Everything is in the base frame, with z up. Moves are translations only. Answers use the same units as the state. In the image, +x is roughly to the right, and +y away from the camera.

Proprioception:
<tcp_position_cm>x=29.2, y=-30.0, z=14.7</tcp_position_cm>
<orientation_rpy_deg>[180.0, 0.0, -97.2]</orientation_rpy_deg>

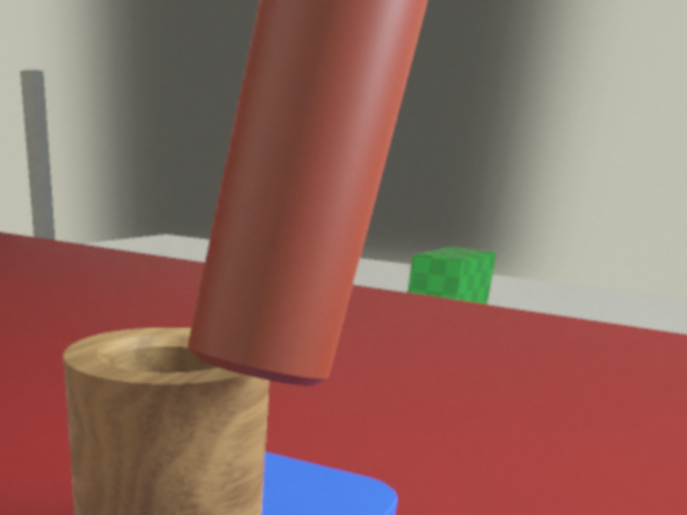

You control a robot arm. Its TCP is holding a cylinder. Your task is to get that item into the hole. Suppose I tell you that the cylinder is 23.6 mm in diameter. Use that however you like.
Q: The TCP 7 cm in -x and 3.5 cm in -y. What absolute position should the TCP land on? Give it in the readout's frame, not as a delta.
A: x=22.2, y=-33.5, z=14.7

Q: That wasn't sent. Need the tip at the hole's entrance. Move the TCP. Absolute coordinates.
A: x=27.6, y=-27.7, z=14.3
